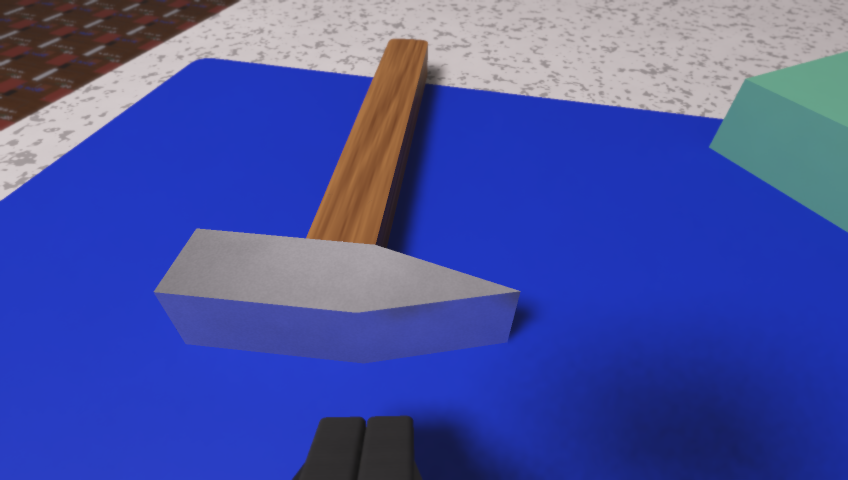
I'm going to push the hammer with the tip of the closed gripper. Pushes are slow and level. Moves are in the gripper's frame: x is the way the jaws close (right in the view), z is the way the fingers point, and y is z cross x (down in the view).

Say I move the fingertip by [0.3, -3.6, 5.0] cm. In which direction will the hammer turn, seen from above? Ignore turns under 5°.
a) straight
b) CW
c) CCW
c
